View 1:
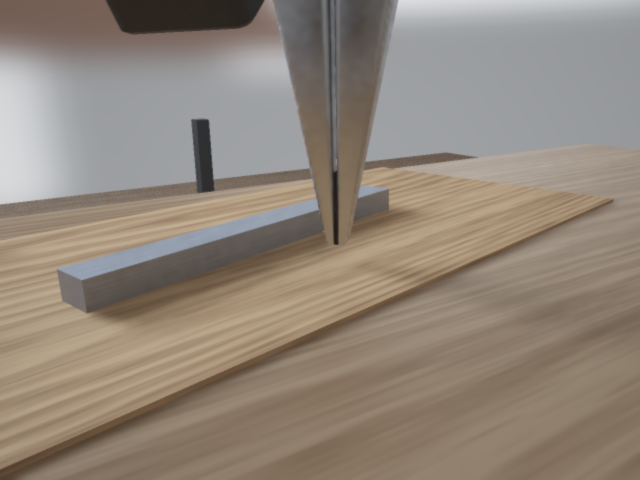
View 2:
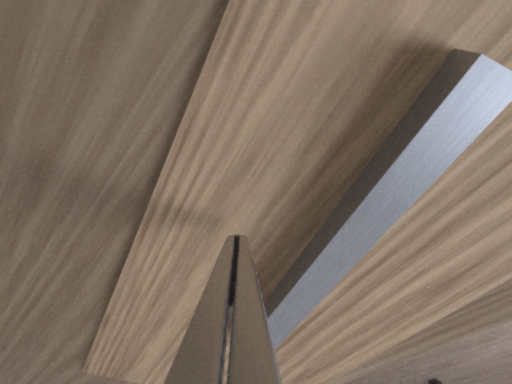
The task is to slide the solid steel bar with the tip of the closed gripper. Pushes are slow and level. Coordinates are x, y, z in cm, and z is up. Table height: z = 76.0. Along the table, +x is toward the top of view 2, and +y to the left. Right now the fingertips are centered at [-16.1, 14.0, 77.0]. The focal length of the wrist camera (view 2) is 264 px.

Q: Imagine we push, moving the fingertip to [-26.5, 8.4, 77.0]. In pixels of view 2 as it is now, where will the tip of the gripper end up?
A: [318, 339]

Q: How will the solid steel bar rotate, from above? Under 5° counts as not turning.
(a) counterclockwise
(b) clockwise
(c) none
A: a

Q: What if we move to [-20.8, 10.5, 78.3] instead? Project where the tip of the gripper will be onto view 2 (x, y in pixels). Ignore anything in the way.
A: [299, 312]

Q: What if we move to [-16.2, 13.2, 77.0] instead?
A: [253, 240]

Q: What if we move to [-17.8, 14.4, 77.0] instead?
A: [233, 261]
